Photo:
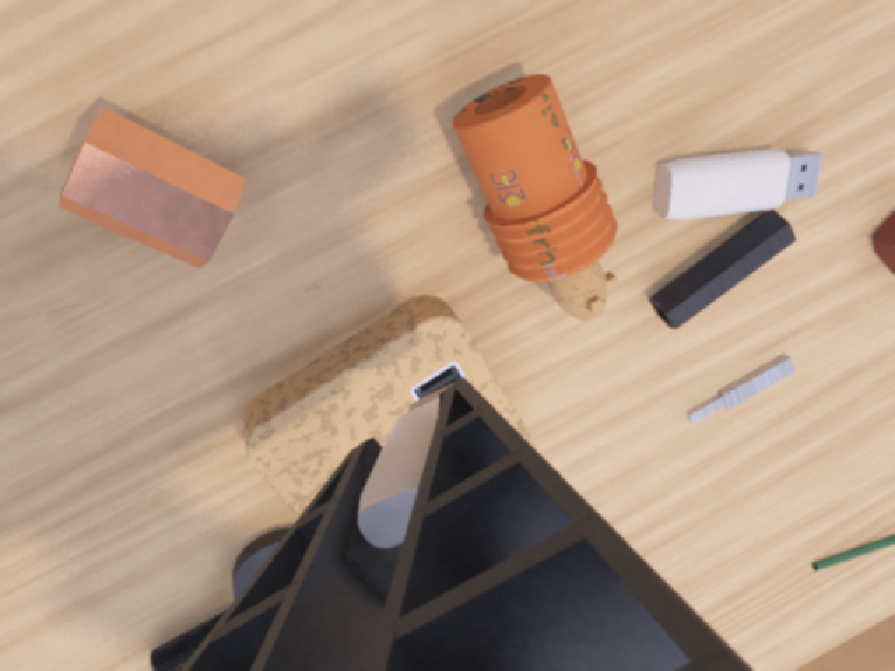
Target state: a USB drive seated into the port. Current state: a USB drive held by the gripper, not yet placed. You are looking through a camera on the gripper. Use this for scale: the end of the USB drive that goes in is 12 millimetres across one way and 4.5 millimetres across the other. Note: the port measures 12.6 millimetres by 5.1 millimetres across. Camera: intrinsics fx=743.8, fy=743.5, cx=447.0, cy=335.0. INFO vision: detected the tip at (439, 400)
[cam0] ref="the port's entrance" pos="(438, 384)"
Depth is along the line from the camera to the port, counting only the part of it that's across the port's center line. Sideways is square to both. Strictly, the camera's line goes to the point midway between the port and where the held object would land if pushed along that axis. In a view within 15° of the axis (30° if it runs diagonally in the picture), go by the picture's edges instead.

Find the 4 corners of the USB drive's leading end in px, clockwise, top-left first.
(410, 403), (458, 380), (468, 397), (420, 420)
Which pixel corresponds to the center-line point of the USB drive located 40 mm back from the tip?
(407, 496)
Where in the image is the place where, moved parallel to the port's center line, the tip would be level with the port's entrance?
(411, 348)
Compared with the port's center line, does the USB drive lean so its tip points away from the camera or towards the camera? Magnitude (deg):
Away, 16°
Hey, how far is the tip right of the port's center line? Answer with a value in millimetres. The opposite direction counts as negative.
-1.6
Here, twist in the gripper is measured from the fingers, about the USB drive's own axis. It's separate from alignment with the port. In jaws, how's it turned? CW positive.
+7°
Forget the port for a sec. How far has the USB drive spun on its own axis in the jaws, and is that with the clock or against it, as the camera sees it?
7 degrees with the clock
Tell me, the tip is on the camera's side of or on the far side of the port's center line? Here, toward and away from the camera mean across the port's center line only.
Camera's side
